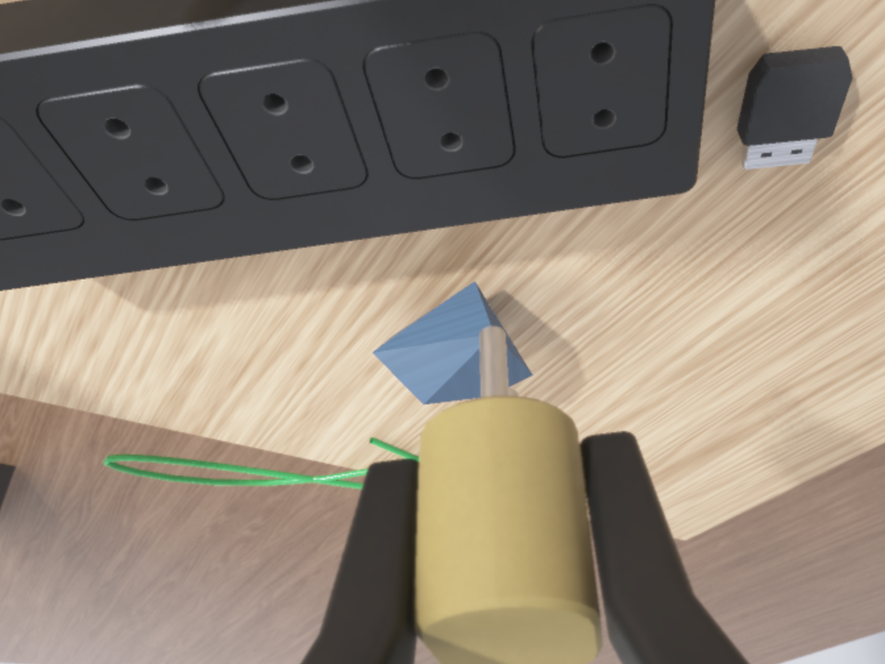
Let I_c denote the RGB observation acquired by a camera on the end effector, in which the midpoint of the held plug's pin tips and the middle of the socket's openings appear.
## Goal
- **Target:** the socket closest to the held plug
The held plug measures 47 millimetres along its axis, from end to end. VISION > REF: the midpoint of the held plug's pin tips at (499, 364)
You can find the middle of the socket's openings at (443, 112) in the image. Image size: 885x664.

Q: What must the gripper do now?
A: Move the held plug 8.4 mm left and 5.0 mm away from the camera. Then slide it straight in.

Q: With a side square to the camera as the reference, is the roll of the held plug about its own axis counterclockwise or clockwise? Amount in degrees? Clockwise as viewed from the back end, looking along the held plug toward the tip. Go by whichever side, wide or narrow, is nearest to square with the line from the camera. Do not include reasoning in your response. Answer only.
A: 6° counterclockwise
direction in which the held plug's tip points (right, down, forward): [-0.04, -0.78, 0.63]
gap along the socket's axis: 79.2 mm
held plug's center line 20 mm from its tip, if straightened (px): (508, 467)
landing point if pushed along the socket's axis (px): (477, 93)
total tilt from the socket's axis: 2°
